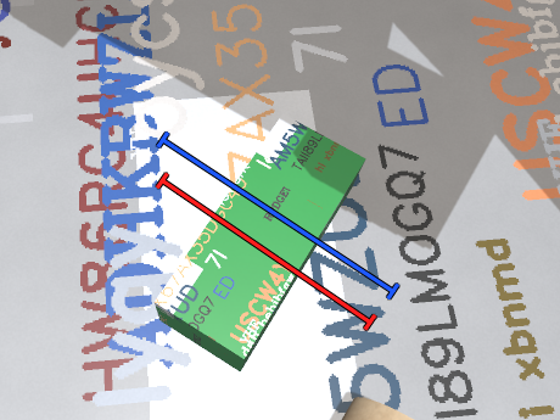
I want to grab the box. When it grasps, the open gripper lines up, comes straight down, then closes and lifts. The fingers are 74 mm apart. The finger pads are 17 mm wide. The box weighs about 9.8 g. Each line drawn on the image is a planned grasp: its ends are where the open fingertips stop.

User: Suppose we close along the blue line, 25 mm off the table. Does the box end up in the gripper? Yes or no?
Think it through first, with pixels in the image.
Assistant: Open fingertips: (162, 139) and (392, 291)
Way in: clear.
Between the pads: nothing. They close 4 mm short of it.
Answer: No
